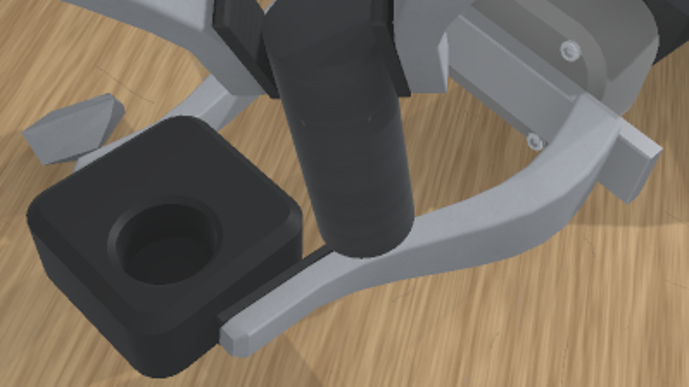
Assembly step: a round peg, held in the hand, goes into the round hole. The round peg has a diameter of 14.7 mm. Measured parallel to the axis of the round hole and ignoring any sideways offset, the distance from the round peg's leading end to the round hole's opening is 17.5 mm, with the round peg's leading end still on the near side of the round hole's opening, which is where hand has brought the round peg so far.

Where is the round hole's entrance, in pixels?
(166, 239)

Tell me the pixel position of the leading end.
(366, 216)

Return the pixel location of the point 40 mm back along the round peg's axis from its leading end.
(326, 29)

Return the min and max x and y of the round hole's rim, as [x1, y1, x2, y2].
[114, 200, 216, 280]

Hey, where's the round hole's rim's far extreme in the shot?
(167, 200)

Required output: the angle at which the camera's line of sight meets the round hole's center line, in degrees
34°

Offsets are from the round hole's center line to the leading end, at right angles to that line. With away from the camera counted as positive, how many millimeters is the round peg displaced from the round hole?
-10 mm
